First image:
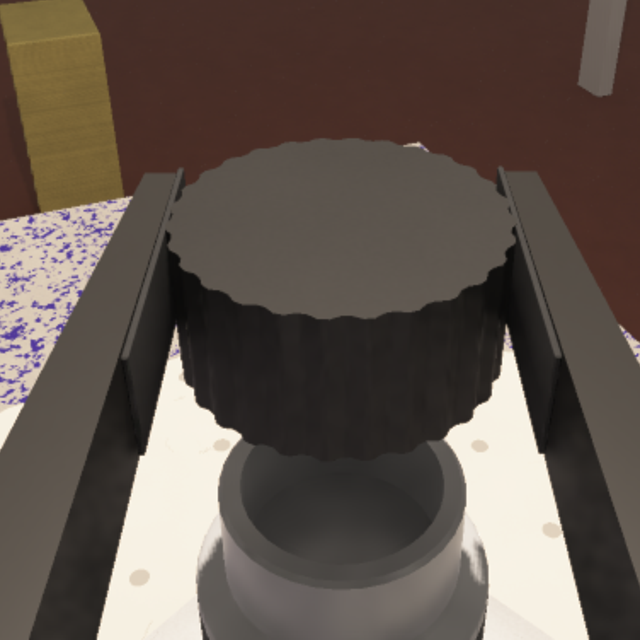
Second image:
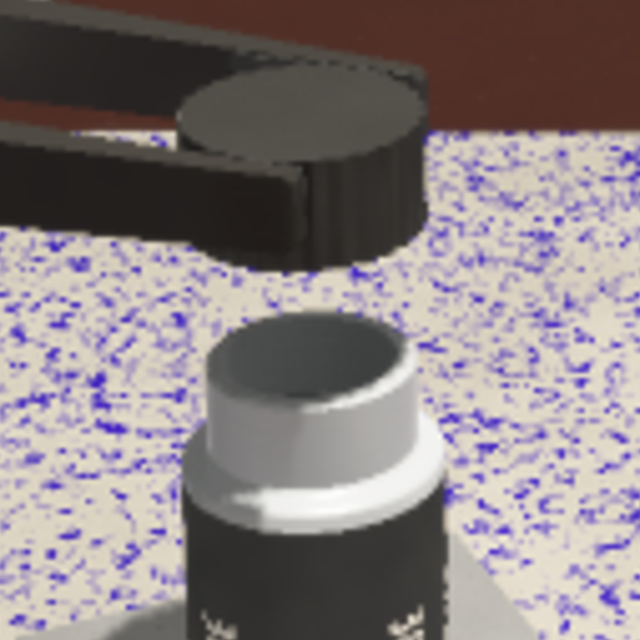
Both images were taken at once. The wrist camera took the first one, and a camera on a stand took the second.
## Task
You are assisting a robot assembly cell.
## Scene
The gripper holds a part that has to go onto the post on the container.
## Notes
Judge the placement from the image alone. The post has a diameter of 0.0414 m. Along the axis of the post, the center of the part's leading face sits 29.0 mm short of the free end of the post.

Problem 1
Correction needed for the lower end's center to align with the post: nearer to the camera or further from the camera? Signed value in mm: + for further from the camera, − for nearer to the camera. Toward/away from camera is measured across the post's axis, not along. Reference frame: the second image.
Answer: -0.3

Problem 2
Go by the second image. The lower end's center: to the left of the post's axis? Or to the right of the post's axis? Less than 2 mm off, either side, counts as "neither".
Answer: neither

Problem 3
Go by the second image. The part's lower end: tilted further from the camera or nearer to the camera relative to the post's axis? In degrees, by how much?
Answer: 0 degrees
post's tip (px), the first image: (342, 478)
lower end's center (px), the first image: (341, 343)
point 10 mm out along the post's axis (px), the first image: (341, 434)
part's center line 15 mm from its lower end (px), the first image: (341, 259)
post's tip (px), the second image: (310, 356)
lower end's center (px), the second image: (304, 219)
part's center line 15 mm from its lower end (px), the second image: (302, 148)
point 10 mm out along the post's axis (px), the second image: (309, 309)
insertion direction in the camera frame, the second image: [0.00, 0.96, 0.28]
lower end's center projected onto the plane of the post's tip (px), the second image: (308, 355)
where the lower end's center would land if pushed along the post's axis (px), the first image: (341, 480)
